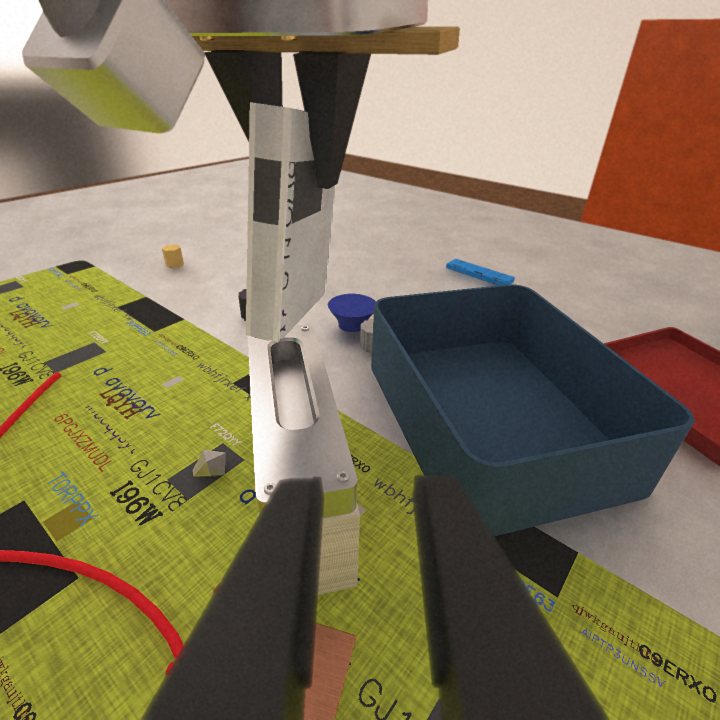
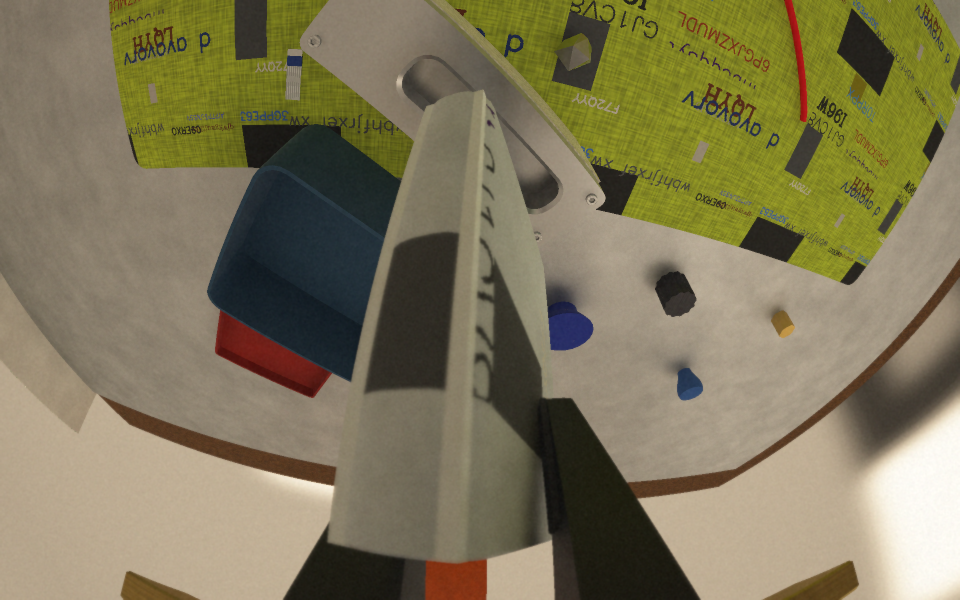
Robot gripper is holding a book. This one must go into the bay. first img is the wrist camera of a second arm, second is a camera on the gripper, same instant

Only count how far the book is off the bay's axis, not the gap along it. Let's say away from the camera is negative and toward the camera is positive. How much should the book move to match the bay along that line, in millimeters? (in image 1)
+8.0 mm
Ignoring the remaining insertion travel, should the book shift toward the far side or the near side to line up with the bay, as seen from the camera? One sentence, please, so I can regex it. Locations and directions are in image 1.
It should shift toward the near side.
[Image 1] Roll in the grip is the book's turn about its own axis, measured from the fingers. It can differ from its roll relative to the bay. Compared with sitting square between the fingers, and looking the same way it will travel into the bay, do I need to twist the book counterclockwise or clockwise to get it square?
clockwise
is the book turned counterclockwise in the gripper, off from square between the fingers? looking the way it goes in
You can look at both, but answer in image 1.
yes
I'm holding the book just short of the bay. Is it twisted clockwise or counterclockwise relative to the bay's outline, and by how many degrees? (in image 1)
Clockwise, 25.6 degrees.
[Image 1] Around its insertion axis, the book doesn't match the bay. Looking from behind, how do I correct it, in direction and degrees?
Counter-clockwise by 25.6°
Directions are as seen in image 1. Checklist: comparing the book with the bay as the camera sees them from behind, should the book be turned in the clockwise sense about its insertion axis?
No
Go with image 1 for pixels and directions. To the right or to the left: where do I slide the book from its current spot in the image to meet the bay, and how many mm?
To the left, 2.4 mm
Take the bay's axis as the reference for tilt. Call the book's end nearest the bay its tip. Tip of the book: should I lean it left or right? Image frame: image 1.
Right.
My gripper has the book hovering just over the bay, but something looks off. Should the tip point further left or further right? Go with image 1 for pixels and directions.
Further right.
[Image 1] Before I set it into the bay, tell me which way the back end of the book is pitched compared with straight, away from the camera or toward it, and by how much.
Away from the camera by 6.8°
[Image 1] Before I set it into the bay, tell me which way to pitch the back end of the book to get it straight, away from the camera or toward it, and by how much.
Toward the camera by 6.8°
